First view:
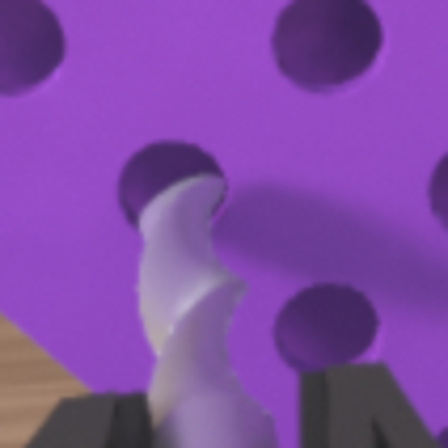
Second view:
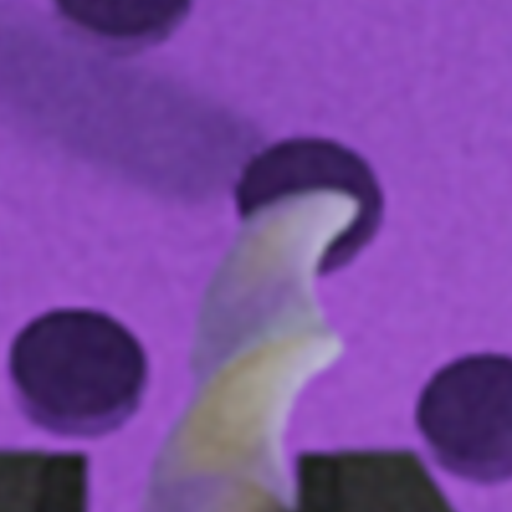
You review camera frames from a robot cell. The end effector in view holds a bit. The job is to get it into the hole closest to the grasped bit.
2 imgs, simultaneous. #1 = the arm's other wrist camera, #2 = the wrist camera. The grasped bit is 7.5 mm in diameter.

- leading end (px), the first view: (181, 204)
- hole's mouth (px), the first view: (173, 192)
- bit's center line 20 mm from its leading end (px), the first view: (196, 318)
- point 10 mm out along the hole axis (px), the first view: (165, 242)
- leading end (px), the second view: (293, 223)
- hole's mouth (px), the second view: (307, 205)
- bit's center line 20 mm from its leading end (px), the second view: (258, 375)
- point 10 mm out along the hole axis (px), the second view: (310, 277)
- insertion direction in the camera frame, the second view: [0.00, -0.32, 0.95]
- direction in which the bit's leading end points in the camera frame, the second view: [0.10, -0.30, 0.95]
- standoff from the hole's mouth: 3 mm
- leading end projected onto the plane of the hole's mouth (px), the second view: (292, 205)
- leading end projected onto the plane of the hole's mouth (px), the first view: (183, 191)
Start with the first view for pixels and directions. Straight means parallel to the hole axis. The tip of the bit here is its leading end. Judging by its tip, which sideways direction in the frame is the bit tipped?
Left
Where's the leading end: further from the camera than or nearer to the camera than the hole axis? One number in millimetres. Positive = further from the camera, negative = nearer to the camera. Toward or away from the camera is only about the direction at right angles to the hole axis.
0
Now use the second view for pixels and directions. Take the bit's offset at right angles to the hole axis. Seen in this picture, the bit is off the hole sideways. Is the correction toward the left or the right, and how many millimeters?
Toward the right, 1 mm
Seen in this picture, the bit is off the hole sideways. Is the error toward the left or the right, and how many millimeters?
Toward the left, 1 mm
